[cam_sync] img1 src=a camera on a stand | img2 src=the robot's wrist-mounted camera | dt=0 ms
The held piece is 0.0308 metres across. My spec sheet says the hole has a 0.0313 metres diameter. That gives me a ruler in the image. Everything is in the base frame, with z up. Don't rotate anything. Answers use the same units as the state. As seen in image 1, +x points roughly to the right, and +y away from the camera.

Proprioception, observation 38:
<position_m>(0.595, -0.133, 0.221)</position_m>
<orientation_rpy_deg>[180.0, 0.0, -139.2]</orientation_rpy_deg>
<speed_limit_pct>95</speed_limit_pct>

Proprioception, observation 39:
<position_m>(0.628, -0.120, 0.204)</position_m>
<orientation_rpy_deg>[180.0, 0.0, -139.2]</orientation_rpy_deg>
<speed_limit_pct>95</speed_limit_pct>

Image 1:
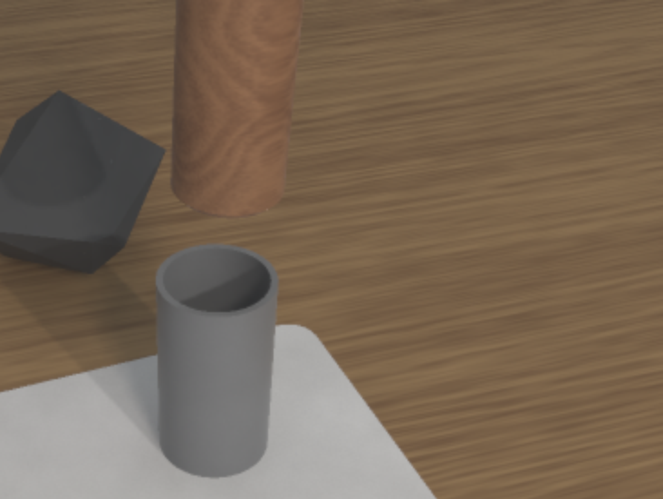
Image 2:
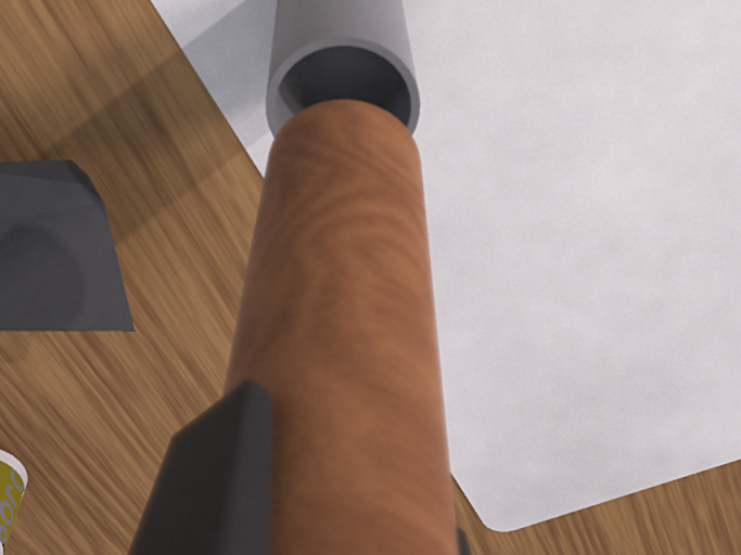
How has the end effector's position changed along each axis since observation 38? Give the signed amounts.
(0.033, 0.013, -0.017)

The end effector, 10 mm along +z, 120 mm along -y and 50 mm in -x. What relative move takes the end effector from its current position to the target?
(-0.050, -0.120, 0.010)

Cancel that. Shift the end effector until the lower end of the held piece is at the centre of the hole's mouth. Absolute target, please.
(0.626, -0.120, 0.175)

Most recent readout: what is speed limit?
95%
